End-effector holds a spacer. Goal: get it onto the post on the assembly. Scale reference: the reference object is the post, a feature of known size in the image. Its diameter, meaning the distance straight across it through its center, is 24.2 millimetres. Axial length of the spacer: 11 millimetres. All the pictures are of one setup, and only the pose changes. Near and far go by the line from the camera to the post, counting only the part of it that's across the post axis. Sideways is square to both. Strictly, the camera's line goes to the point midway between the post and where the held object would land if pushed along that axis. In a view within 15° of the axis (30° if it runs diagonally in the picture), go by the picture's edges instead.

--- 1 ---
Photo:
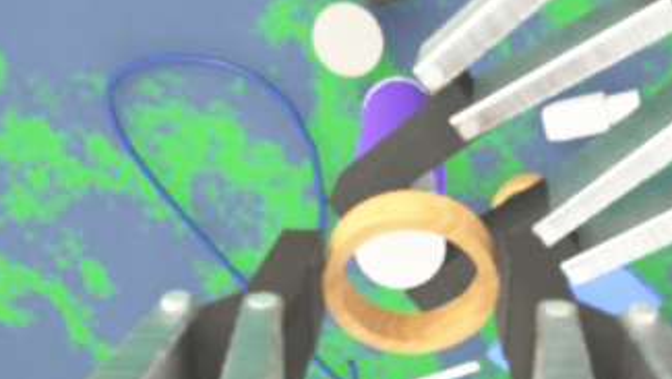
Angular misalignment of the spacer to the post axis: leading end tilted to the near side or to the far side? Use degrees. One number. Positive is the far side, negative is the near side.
-12.8

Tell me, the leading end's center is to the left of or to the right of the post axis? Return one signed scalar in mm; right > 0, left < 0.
+3

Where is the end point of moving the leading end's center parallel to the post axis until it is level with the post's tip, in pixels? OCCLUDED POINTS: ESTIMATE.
(409, 227)

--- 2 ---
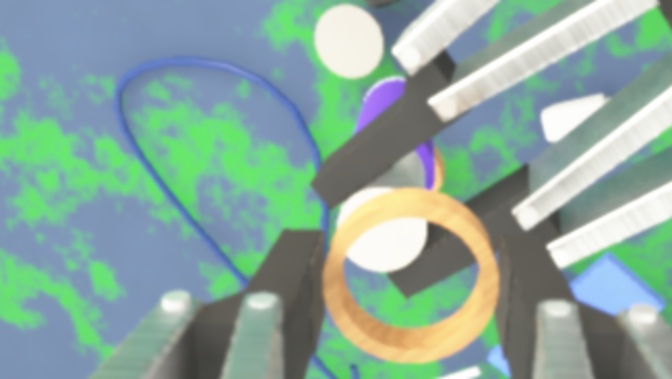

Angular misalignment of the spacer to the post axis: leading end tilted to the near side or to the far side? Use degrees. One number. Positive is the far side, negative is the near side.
0.0

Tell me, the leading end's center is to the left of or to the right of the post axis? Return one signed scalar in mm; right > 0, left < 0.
+8

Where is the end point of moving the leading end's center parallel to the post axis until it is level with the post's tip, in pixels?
(412, 230)

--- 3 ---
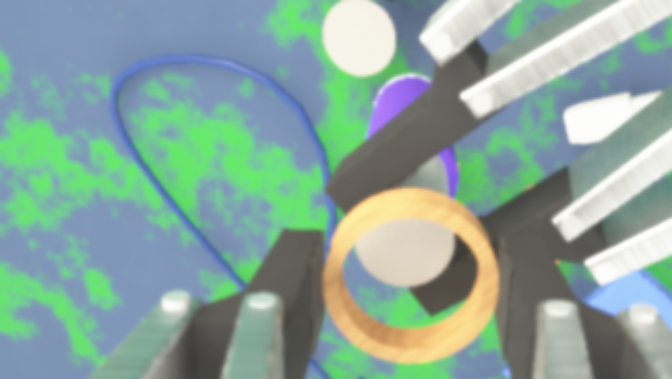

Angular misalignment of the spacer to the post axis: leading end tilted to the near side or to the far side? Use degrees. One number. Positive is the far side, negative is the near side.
0.0

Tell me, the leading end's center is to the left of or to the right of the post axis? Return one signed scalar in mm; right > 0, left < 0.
+2

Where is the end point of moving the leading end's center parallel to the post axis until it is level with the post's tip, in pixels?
(410, 262)

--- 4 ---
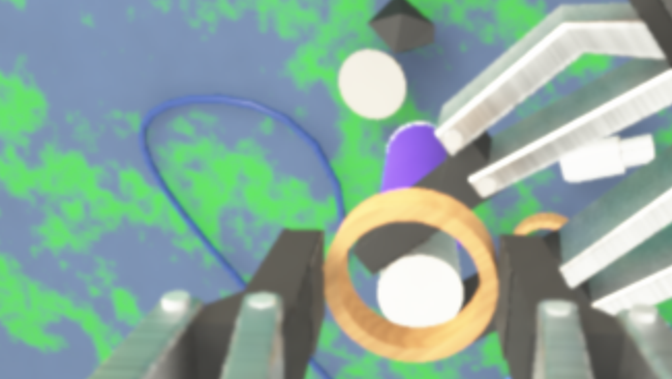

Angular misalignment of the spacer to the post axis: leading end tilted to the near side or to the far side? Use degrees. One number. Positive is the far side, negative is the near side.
-2.5

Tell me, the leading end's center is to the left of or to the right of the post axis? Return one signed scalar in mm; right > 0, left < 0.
-2

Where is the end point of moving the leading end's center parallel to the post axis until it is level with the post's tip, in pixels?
(415, 225)

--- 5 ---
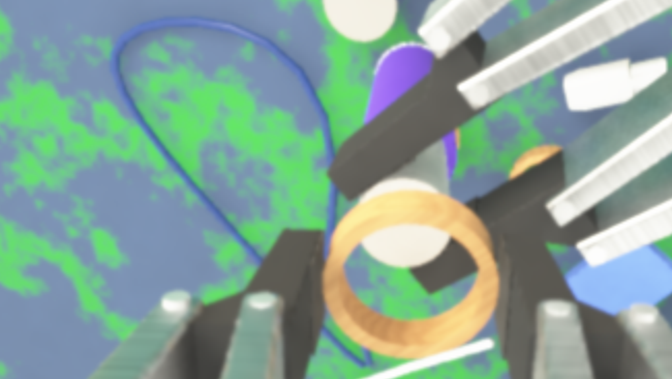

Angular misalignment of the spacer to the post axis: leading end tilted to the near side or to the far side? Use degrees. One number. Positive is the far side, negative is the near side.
-3.9

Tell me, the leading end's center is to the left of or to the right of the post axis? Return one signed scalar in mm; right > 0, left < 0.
+2

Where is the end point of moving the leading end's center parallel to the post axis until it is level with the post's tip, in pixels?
(411, 242)

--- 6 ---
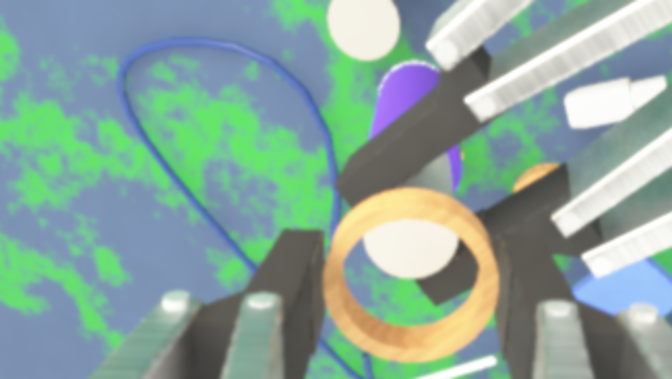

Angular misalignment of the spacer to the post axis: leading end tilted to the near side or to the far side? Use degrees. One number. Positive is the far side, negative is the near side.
+0.5

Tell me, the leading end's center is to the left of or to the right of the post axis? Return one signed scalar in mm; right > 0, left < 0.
0

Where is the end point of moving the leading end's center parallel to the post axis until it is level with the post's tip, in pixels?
(411, 245)

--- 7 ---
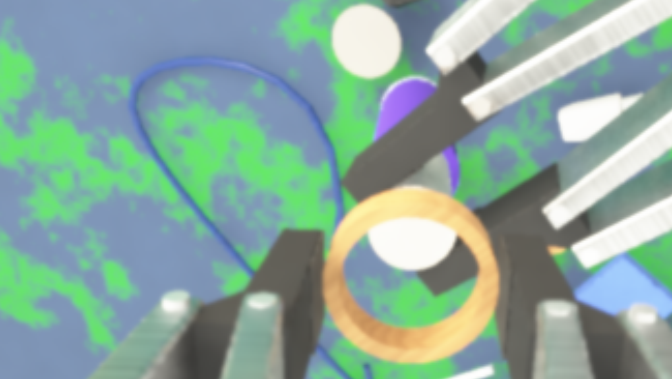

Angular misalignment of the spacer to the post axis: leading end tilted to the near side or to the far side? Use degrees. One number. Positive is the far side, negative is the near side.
0.0

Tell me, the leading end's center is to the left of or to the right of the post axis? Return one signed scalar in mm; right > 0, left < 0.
0

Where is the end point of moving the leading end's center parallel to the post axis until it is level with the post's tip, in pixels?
(412, 229)

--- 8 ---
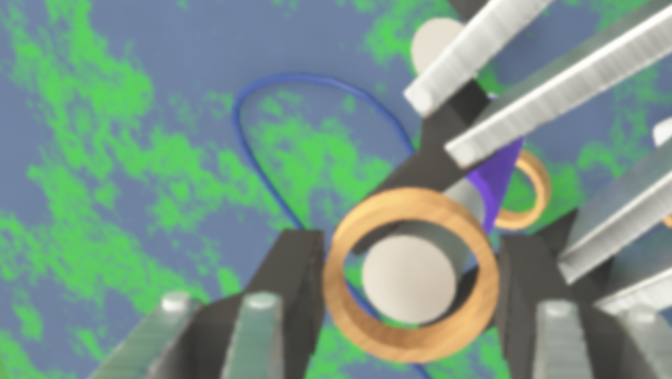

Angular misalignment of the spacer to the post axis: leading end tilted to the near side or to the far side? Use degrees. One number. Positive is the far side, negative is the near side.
+6.7

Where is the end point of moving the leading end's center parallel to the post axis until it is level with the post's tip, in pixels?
(416, 258)
